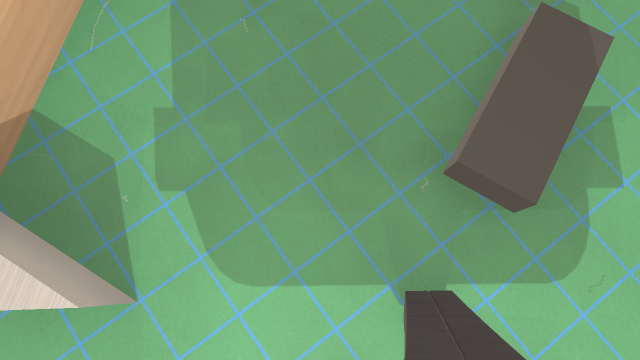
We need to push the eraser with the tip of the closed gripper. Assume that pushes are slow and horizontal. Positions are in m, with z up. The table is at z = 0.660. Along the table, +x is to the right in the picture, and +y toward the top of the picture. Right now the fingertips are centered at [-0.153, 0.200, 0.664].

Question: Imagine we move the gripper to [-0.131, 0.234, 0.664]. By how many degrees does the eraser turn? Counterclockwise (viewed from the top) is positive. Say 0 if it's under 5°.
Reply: 0

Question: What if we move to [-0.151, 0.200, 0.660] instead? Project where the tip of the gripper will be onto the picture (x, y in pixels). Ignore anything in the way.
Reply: [427, 302]
